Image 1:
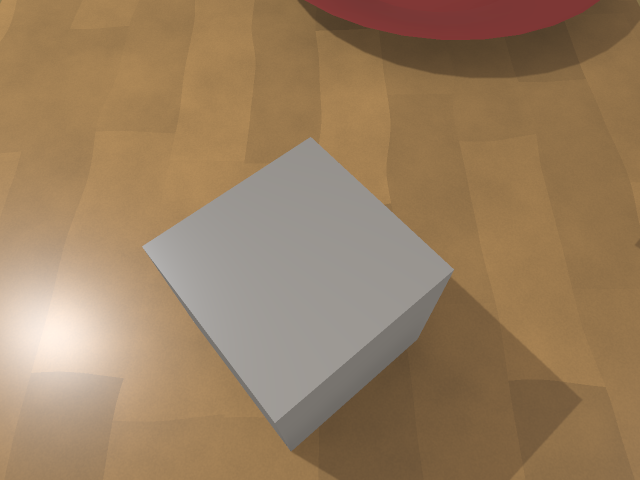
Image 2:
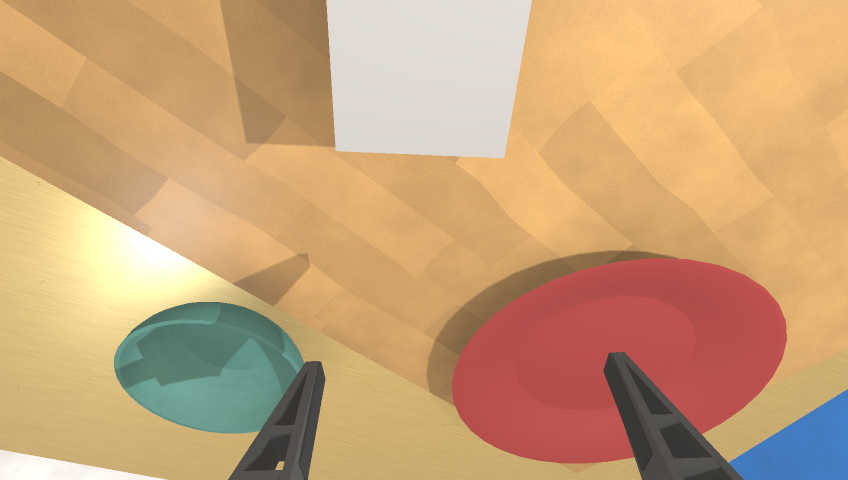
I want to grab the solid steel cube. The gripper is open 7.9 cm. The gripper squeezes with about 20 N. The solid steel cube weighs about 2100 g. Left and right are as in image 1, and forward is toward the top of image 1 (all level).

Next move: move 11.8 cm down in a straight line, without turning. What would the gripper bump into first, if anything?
Nothing
